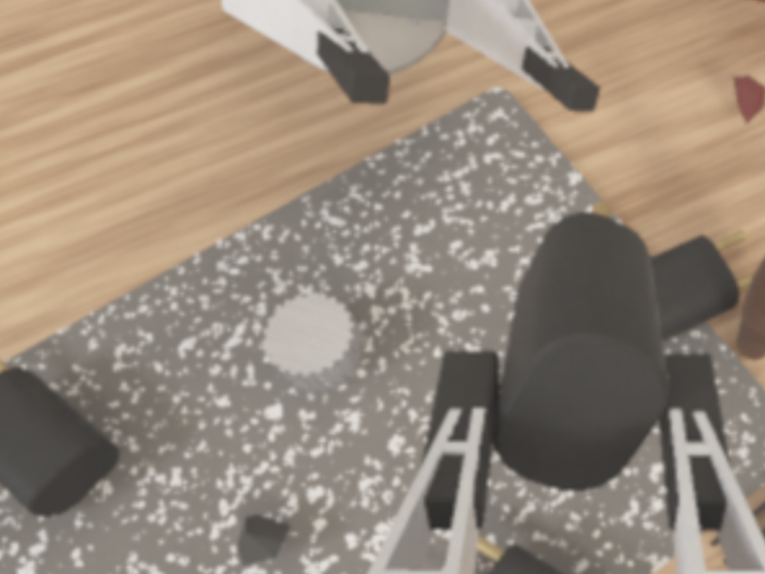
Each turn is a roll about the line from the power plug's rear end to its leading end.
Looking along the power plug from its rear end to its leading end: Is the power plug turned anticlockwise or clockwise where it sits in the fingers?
Clockwise
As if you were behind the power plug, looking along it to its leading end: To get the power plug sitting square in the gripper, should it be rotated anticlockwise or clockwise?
Anticlockwise
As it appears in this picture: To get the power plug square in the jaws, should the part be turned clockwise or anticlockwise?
Anticlockwise
